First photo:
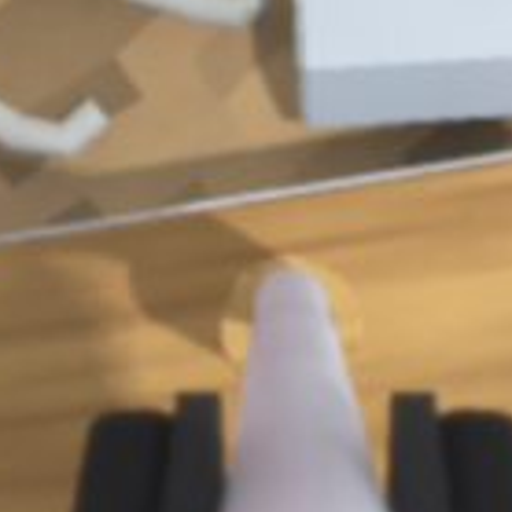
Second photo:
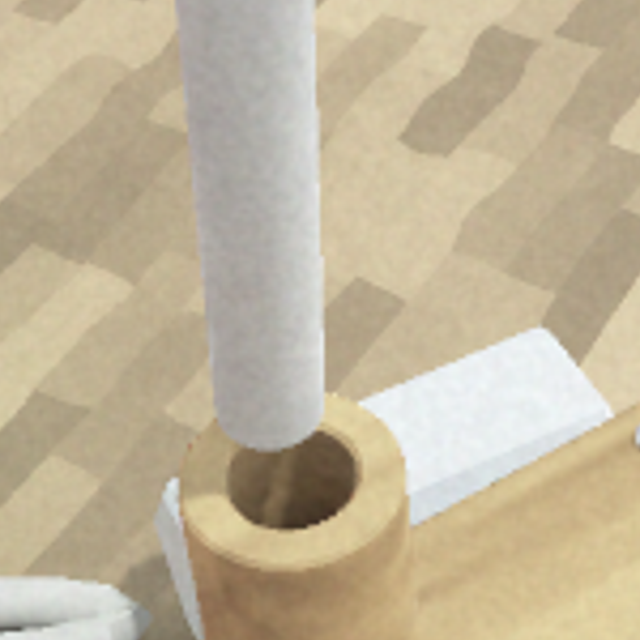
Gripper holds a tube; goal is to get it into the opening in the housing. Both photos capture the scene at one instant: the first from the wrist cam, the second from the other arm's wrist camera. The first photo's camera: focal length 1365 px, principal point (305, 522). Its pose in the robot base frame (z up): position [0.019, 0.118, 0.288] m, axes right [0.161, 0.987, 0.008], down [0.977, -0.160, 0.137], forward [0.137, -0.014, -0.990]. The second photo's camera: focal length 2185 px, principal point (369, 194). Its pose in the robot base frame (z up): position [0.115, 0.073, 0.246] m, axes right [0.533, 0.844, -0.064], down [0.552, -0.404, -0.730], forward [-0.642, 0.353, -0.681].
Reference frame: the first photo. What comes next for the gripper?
Tilt the tube's top 8° up in the image, pivoting on its tip. Shift the tube 3.0 mm down in the image. Then slide it straight in.
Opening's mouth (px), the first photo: (290, 327)
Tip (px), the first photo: (290, 302)
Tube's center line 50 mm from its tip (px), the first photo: (294, 370)
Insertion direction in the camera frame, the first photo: [-0.01, -0.14, 0.99]
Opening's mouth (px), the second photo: (290, 473)
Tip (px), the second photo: (269, 403)
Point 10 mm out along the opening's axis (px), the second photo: (278, 384)
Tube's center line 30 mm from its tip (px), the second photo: (252, 135)
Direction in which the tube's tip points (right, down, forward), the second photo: [0.00, 0.64, 0.77]
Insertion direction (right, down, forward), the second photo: [0.06, 0.73, 0.68]
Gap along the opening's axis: 4.9 mm
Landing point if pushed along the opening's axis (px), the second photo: (275, 446)
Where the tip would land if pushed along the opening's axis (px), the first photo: (290, 303)
